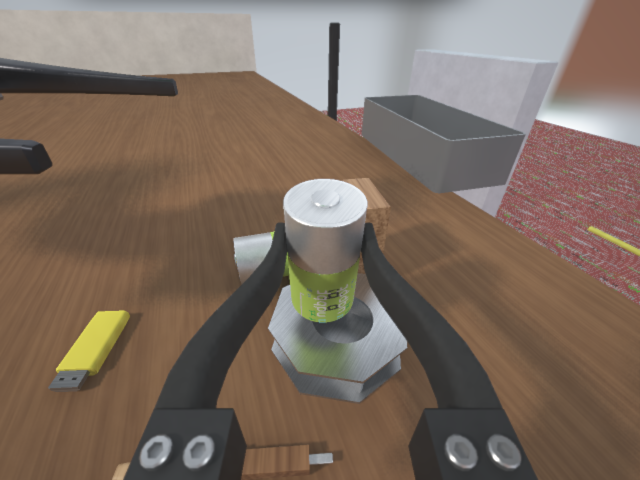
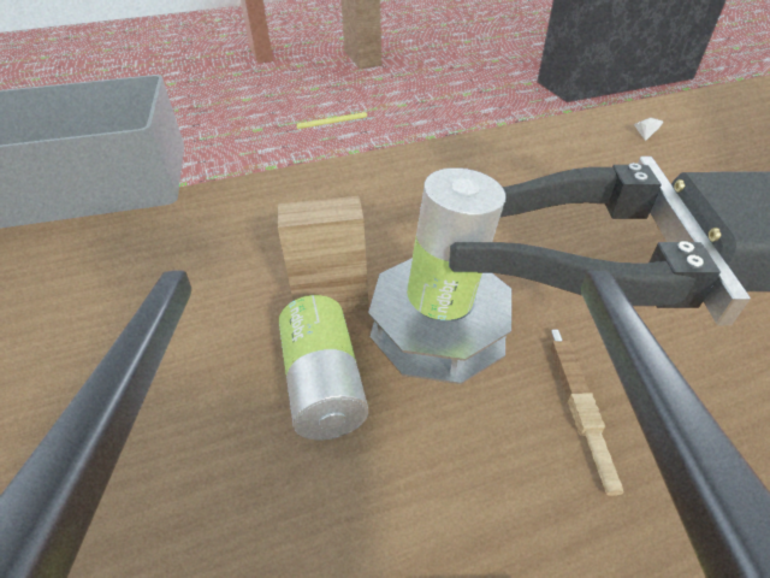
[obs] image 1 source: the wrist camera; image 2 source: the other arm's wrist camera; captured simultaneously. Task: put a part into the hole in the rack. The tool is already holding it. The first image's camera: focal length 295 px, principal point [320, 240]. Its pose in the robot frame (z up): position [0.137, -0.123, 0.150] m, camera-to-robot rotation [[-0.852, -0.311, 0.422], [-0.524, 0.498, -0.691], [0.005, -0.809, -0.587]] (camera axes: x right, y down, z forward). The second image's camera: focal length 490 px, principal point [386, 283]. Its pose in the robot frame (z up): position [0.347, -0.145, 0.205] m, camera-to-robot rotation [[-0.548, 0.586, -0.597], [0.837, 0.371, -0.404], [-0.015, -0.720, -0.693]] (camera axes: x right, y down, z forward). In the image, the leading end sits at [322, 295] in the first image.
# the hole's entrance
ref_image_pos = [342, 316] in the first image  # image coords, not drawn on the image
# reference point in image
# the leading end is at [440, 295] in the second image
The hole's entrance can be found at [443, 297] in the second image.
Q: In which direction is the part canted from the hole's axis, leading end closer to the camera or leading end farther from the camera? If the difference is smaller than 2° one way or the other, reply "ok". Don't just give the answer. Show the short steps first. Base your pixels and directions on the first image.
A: Leading end at [322, 295]
50 mm back along its center line: [324, 221]
If it were straight, that would be at [323, 214]
The difference has a component of 6.5 px closer to the camera
At about 1.25 px/mm, that's 6.5 / 1.25 = 5.2 mm
Its back end leans asin(5.2 / 50) = 6° that way, so its leading end points farther from the camera
=> farther
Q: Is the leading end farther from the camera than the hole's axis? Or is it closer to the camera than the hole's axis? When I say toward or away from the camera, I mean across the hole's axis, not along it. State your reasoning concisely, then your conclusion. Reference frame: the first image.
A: The first image: leading end at [322, 295], hole at [342, 316]
The second image: leading end at [440, 295], hole at [443, 297]
Let g be the gap along the axis, d the offset away from the first image's camera, and s the offset to the right in the first image
s ≈ -11.3 mm
In the first image it looks 9.8 mm out along the axis: 0.64 g + 0.77 d + 0.04 s = 9.8
In the second image it looks -1.9 mm across the axis (right is positive): -1.0 d - 0.05 s = -1.9
Solving: g = 13.1 mm, d = 2.5 mm
=> farther
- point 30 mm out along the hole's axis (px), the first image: [345, 276]
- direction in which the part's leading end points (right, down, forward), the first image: [-0.01, 0.74, 0.67]
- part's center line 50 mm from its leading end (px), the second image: [459, 211]
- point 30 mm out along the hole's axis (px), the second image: [447, 254]
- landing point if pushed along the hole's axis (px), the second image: [438, 313]
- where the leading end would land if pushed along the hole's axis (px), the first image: [322, 311]
